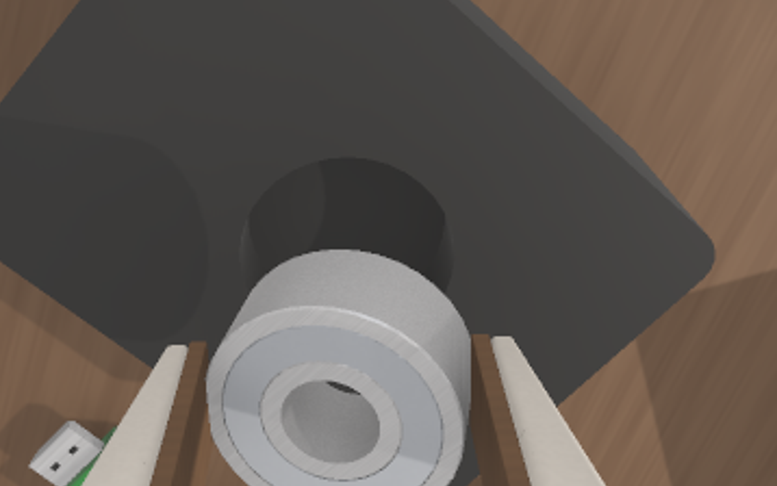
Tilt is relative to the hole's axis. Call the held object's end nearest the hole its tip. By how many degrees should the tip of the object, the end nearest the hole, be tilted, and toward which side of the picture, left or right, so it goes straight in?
12° to the left

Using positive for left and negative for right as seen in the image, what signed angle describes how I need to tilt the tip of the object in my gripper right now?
12°

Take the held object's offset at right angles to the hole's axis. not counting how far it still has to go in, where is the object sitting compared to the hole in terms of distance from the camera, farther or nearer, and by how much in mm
farther, 4.3 mm

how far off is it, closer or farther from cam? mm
farther, 4.3 mm

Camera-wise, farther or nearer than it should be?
Farther

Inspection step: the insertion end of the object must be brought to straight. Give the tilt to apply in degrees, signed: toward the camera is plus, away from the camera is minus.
-2°

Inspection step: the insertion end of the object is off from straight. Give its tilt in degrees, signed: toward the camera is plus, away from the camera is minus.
2°

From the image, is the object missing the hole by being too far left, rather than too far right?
No

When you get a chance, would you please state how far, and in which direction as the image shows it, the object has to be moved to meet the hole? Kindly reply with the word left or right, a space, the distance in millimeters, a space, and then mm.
left 0.6 mm

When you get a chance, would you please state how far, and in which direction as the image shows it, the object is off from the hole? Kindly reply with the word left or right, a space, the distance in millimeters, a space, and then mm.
right 0.6 mm
